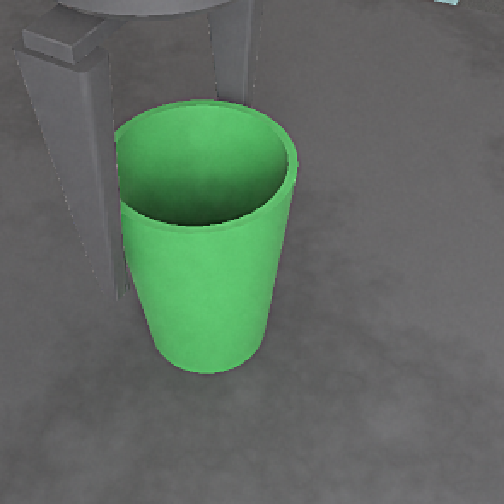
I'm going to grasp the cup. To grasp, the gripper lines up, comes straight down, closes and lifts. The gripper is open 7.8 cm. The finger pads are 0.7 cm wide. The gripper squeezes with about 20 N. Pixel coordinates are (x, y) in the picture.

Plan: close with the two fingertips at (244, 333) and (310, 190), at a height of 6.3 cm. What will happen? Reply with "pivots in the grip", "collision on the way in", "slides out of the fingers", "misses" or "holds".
slides out of the fingers
